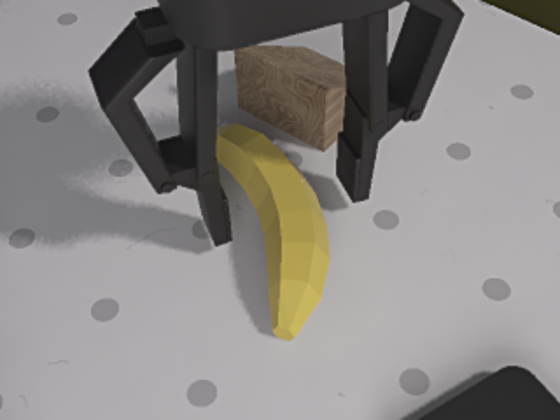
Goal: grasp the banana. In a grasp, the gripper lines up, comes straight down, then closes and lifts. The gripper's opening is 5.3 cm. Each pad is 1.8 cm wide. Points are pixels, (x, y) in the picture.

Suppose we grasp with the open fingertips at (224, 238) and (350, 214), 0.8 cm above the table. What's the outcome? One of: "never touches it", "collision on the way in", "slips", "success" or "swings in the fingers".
success
